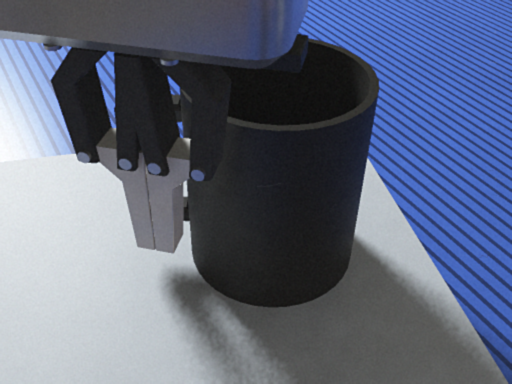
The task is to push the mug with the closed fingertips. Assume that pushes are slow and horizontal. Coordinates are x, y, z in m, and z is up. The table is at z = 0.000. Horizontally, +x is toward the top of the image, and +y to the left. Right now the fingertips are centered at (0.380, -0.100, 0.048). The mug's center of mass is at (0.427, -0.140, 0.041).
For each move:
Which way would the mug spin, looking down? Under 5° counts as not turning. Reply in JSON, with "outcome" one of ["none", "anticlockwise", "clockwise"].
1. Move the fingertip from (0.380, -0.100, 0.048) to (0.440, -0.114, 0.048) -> {"outcome": "clockwise"}
